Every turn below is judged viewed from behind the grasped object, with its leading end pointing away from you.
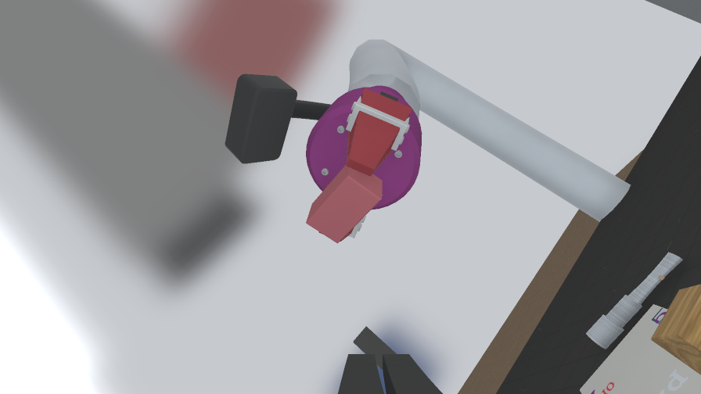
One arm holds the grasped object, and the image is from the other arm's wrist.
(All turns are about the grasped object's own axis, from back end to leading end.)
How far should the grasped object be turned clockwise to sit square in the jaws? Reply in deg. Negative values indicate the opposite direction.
17
